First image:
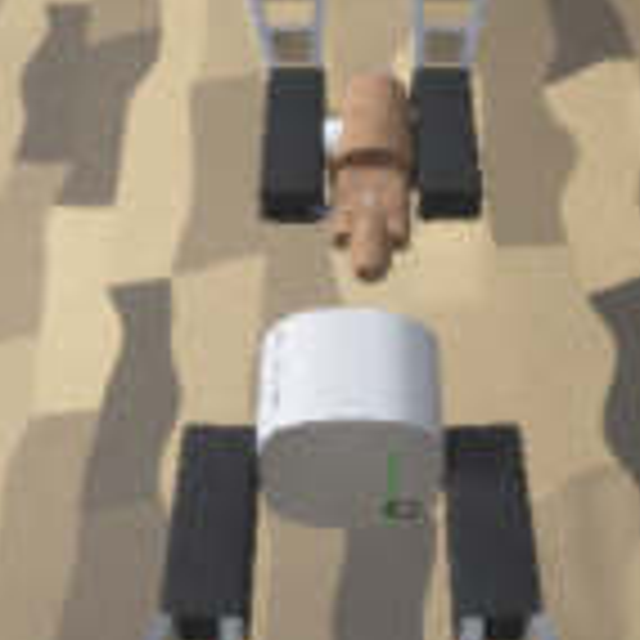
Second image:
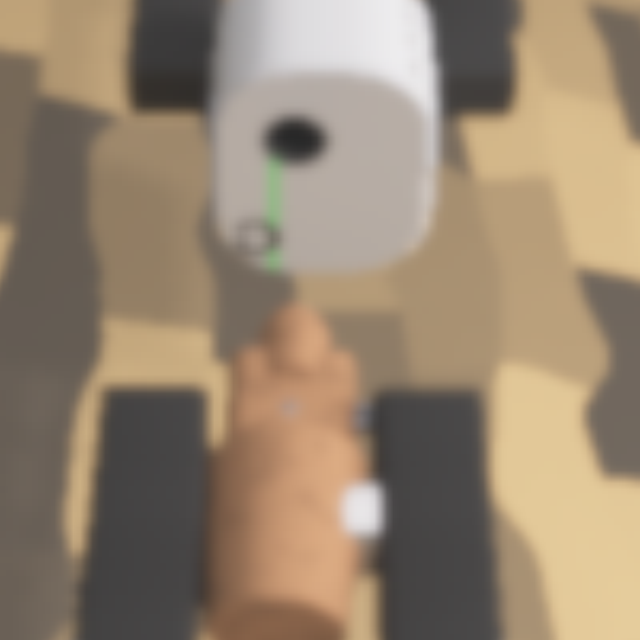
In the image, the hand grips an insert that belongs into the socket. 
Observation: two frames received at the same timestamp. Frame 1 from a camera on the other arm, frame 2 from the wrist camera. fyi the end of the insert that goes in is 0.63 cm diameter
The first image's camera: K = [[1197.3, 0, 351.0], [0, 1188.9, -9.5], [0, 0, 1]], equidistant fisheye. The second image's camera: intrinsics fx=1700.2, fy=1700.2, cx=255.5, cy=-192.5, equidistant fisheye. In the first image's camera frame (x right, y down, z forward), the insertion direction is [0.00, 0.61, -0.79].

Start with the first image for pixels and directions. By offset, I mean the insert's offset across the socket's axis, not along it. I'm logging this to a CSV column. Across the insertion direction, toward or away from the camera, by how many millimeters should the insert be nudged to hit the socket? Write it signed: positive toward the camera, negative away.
7
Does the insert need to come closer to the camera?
Yes.
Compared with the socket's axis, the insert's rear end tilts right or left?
Right
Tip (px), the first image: (370, 274)
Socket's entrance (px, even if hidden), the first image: (373, 350)
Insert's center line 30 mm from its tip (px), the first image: (374, 120)
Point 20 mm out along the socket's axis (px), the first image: (371, 231)
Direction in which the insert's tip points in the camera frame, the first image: [-0.03, 0.64, -0.76]
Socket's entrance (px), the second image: (294, 141)
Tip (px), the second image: (294, 321)
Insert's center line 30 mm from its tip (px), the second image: (280, 584)
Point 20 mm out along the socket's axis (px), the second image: (293, 289)
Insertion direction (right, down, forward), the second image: [0.02, -0.50, 0.87]
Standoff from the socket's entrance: 18 mm
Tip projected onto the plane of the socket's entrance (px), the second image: (295, 191)
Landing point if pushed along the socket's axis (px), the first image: (371, 379)
